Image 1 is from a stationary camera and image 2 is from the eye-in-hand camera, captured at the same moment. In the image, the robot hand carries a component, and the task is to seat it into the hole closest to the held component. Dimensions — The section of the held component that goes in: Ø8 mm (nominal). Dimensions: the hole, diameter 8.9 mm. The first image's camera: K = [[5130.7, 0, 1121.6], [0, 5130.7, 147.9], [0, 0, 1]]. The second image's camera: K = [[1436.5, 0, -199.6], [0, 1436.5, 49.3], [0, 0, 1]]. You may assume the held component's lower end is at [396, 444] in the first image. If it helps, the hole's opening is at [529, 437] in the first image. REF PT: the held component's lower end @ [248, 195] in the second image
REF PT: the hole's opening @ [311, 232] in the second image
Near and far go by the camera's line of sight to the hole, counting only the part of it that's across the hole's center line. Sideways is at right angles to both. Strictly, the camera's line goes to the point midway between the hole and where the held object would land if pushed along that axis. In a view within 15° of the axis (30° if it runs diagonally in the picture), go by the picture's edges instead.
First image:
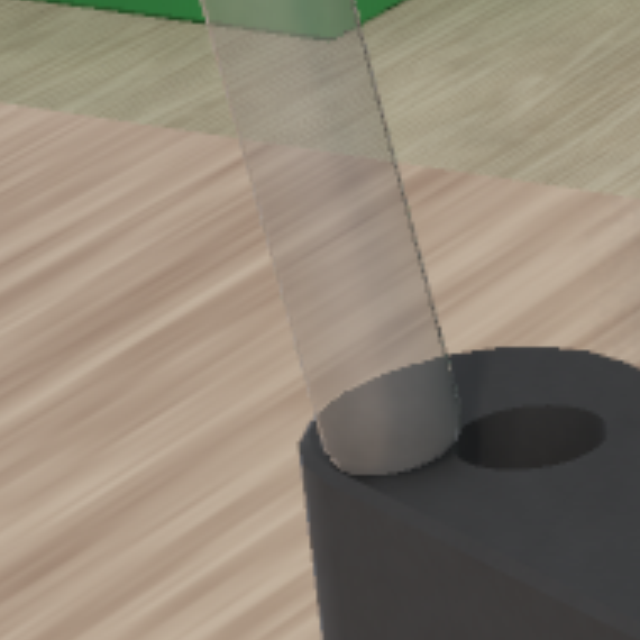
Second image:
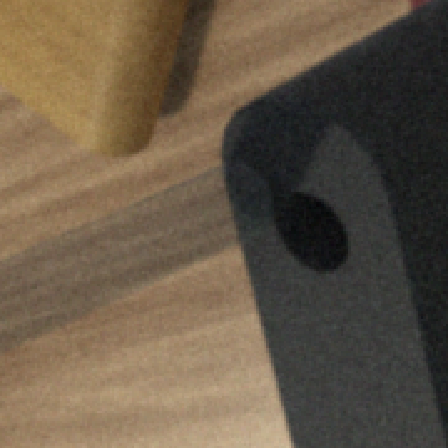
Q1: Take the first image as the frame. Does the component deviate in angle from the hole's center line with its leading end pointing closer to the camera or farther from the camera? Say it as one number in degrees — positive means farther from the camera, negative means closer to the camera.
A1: 2
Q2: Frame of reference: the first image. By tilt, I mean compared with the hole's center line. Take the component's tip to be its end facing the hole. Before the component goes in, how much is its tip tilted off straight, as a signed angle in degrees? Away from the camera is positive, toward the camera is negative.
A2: +2°
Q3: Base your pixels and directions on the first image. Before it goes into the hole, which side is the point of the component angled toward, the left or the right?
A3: It's angled toward the right.
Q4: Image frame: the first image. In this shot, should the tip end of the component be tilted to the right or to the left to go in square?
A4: It should be tilted to the left.
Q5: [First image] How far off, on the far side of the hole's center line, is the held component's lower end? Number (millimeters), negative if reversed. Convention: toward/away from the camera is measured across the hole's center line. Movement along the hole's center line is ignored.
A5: -0.3
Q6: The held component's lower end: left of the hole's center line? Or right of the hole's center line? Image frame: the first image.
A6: left
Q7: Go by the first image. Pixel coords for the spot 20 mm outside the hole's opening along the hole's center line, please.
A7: [494, 107]
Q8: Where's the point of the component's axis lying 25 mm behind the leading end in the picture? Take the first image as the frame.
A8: [288, 42]
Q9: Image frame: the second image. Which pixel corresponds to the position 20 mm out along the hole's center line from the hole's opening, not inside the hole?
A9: [179, 317]
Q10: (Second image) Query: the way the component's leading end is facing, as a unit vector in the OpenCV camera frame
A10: [0.87, -0.30, 0.38]
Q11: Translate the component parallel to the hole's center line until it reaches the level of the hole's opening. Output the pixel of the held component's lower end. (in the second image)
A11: [252, 193]
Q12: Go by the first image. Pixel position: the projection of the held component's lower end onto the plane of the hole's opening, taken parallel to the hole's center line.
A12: [397, 454]
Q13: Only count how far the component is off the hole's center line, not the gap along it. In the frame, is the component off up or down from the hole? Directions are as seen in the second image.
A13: up
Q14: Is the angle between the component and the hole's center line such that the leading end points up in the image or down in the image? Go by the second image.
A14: down
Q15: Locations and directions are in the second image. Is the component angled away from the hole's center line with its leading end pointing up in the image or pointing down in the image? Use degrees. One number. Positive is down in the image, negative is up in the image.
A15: 6
